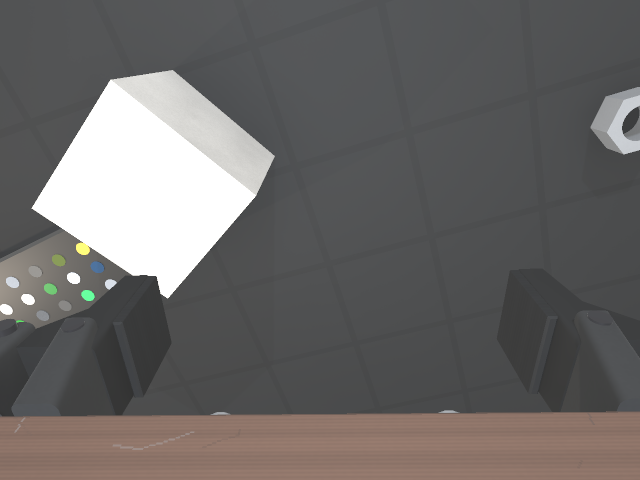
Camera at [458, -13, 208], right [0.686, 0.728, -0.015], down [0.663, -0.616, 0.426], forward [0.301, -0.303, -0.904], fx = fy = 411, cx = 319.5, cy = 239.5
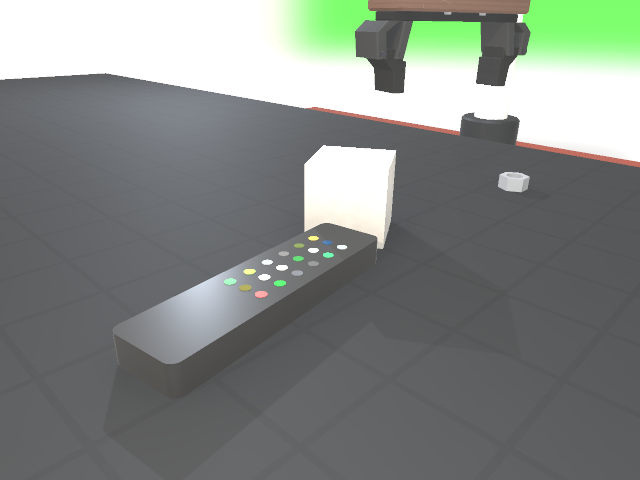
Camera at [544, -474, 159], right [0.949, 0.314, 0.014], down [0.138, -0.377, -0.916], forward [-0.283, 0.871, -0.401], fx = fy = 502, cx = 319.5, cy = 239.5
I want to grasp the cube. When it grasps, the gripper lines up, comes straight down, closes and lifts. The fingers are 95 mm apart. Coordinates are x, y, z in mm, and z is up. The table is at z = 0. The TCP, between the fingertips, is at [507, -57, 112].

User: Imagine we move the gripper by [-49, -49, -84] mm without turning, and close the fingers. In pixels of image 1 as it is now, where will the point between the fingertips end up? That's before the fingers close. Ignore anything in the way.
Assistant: [181, 198]

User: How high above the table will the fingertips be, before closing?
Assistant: 28 mm

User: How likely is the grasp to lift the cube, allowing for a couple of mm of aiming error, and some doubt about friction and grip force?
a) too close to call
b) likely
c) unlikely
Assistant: b

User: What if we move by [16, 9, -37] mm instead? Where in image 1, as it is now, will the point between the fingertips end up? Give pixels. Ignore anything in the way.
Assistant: [379, 263]

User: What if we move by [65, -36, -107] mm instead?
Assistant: [359, 305]

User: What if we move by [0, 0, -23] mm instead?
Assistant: [331, 268]

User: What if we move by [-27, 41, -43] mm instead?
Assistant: [366, 109]

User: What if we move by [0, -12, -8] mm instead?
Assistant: [303, 314]

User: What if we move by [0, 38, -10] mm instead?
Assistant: [432, 209]

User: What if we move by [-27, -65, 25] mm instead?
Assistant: [71, 445]
